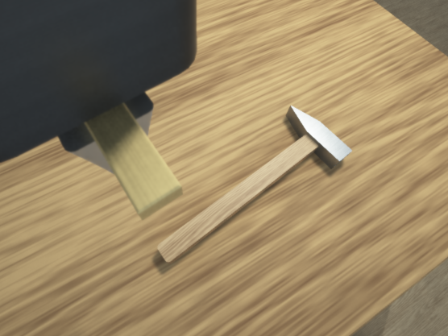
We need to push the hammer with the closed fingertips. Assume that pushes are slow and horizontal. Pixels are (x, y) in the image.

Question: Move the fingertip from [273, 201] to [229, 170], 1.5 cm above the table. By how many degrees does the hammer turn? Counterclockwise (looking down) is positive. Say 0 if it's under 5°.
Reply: -23
